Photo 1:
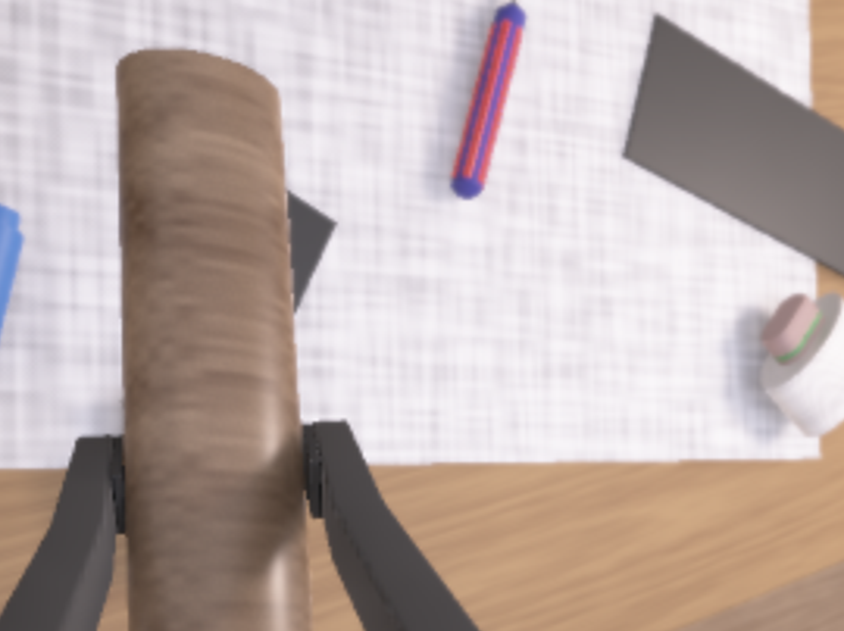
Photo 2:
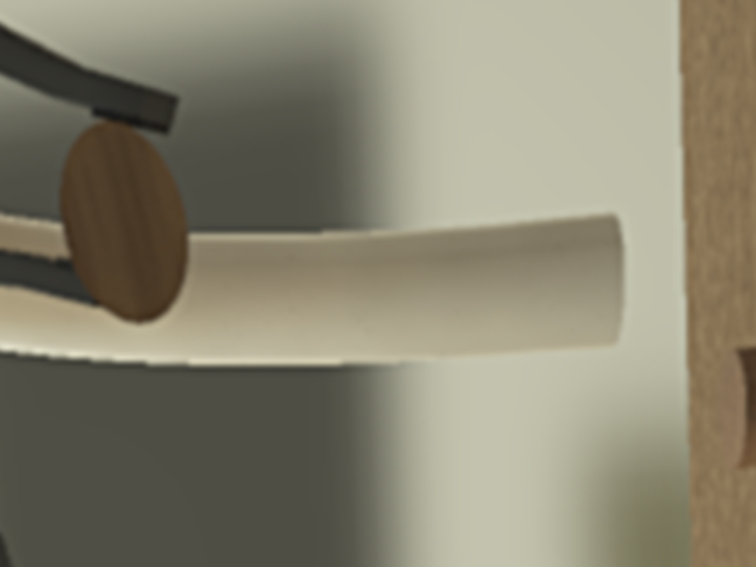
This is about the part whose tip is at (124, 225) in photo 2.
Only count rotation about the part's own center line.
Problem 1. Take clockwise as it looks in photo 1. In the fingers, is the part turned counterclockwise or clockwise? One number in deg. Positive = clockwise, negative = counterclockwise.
30
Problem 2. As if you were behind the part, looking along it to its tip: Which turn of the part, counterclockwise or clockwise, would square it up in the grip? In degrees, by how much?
Counterclockwise, 30 degrees
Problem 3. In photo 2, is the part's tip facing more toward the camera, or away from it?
Toward
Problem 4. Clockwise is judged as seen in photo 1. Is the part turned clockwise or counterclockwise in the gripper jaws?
Clockwise
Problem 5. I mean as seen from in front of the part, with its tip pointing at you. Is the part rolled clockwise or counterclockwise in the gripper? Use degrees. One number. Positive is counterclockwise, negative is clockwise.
30
